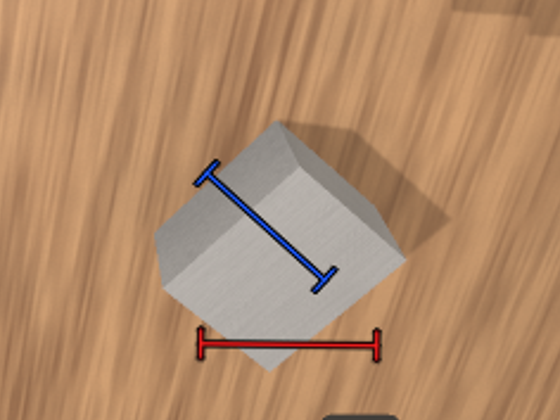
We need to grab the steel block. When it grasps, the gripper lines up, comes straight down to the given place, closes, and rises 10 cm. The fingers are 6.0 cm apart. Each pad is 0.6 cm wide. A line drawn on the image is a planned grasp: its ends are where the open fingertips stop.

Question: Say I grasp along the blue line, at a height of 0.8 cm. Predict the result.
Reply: It's held firmly, and lifts cleanly.
